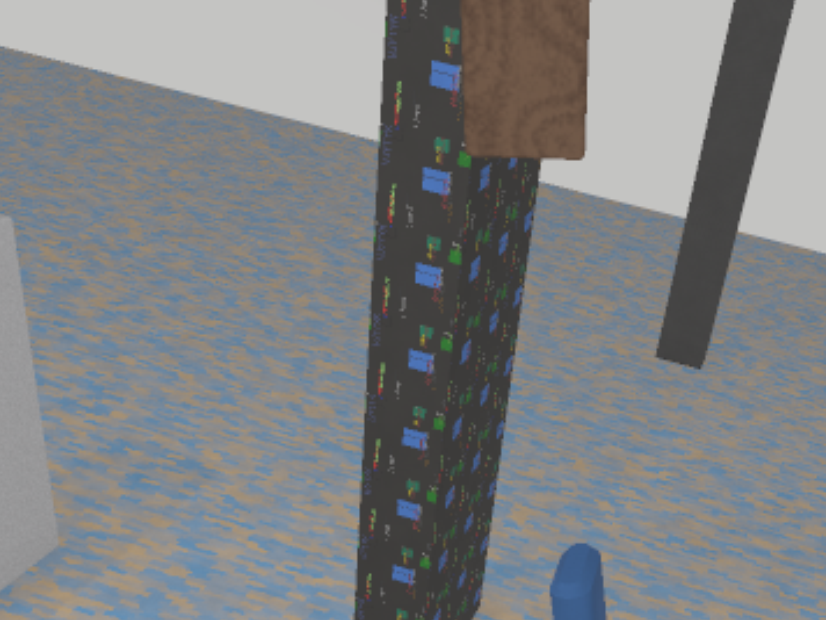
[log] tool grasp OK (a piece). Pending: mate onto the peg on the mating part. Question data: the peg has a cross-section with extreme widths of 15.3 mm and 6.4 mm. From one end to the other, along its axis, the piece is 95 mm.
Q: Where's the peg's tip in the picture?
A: [574, 562]
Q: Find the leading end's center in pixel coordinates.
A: [528, 136]
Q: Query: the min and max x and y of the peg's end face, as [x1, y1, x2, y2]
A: [560, 543, 589, 583]
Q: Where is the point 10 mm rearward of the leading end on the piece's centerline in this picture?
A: [528, 47]
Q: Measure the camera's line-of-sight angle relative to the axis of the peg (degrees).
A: 59 degrees
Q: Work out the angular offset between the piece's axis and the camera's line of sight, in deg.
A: 78 degrees
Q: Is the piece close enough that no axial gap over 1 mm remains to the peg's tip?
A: No
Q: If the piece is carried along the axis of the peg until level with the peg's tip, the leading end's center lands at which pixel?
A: [574, 564]
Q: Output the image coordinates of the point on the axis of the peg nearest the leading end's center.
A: [529, 135]
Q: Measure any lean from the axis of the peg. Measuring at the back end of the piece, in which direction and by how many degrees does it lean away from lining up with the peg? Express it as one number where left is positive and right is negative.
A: -7°
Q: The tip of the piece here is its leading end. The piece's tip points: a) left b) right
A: a
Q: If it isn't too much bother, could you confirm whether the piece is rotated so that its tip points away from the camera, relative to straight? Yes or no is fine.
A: Yes
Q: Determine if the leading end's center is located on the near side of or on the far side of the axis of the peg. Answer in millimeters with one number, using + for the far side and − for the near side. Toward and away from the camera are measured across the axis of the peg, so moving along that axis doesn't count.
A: -0.4
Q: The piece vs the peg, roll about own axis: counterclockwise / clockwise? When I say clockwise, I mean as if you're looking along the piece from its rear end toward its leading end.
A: Counterclockwise
